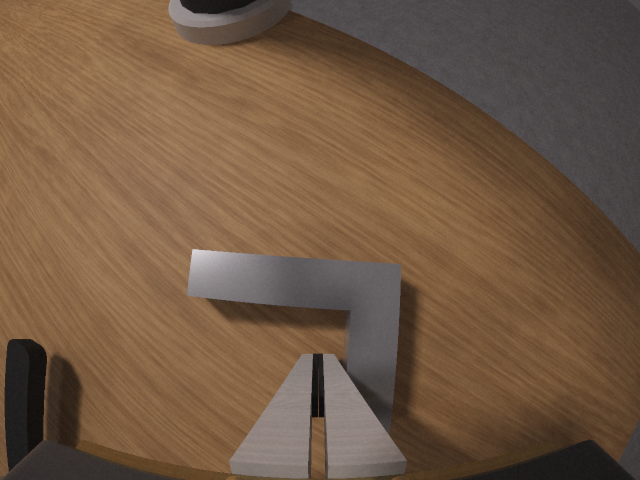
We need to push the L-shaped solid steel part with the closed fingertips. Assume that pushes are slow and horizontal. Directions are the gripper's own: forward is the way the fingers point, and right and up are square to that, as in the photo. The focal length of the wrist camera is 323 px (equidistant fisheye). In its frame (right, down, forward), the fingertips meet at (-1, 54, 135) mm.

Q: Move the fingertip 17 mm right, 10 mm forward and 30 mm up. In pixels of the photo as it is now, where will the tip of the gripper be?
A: (357, 292)

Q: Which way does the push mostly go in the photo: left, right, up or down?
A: up

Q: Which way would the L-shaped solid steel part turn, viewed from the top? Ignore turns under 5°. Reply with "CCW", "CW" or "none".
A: CCW
